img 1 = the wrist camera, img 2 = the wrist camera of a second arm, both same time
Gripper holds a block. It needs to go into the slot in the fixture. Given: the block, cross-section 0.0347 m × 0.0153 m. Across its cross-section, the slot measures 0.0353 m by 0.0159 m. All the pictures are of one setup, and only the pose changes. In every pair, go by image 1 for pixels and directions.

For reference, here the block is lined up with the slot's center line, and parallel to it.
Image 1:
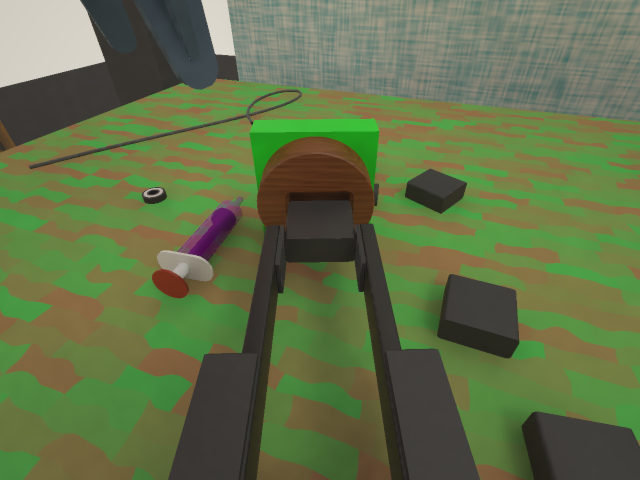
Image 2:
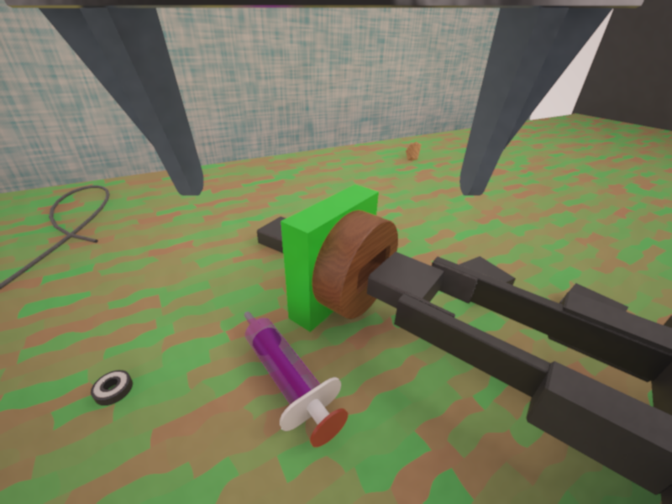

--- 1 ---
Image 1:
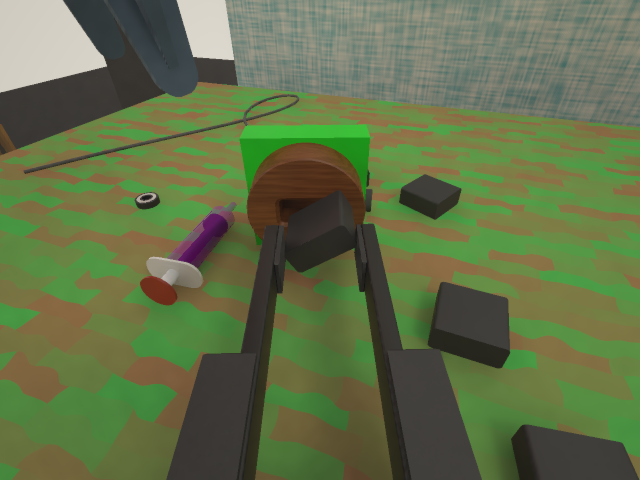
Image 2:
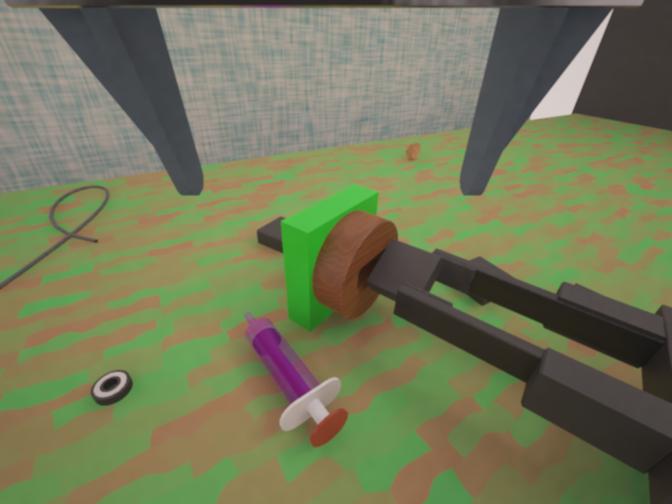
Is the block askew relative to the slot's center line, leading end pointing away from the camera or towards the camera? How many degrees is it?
Away, 1 degree

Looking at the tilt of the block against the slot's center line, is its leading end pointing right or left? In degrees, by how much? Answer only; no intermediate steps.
Right, 1 degree

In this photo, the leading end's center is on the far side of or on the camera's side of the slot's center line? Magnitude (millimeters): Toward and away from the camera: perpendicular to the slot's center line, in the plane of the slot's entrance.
Camera's side, 1.3 mm

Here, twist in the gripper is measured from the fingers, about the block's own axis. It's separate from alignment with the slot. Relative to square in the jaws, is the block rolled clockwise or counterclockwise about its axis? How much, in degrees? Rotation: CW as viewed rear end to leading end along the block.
Counterclockwise, 31 degrees
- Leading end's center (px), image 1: x=320, y=213
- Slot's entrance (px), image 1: x=310, y=212
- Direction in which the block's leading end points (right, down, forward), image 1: [-0.01, -0.59, 0.81]
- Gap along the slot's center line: 2.2 mm

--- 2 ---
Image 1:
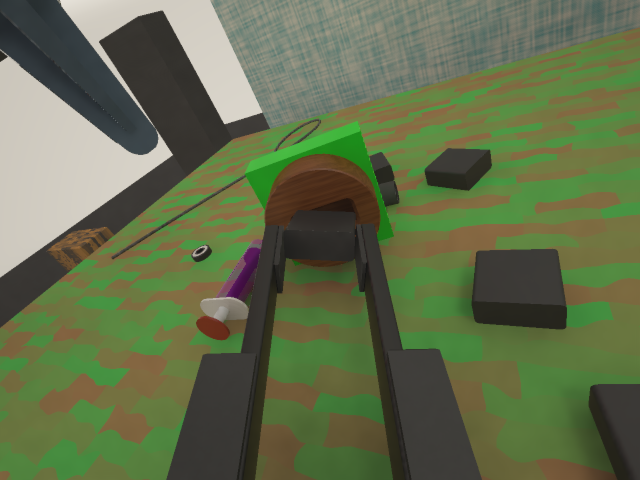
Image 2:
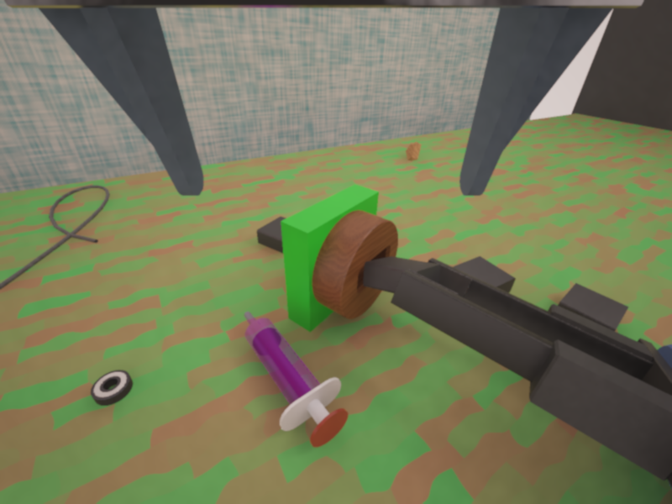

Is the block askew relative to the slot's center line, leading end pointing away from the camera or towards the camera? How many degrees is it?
Away, 14 degrees

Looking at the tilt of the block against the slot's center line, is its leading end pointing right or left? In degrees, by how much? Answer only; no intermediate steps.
Right, 5 degrees

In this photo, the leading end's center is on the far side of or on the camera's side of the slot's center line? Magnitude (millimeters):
Camera's side, 0.1 mm

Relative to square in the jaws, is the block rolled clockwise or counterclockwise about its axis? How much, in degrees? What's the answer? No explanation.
Clockwise, 1 degree
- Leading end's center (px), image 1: x=325, y=223
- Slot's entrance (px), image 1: x=325, y=220
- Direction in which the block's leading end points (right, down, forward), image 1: [0.09, -0.35, 0.93]
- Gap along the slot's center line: 3.3 mm

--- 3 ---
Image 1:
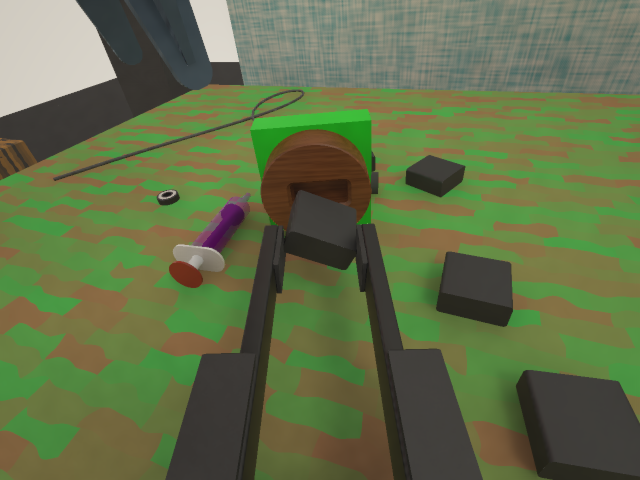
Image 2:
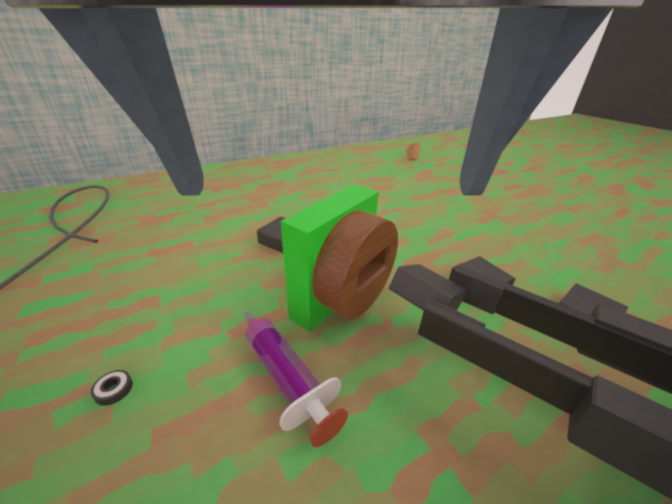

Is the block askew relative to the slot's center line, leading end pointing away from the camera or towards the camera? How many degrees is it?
Towards, 4 degrees

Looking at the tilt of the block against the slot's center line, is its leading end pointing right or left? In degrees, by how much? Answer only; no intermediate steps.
Right, 5 degrees

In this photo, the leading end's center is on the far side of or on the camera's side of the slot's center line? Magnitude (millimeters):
Camera's side, 2.9 mm

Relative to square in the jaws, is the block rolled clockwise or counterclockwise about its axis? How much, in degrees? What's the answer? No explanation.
Clockwise, 21 degrees
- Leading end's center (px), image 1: x=323, y=209
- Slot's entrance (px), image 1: x=319, y=195
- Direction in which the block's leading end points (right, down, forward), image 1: [0.06, -0.67, 0.74]
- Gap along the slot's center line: 20.3 mm
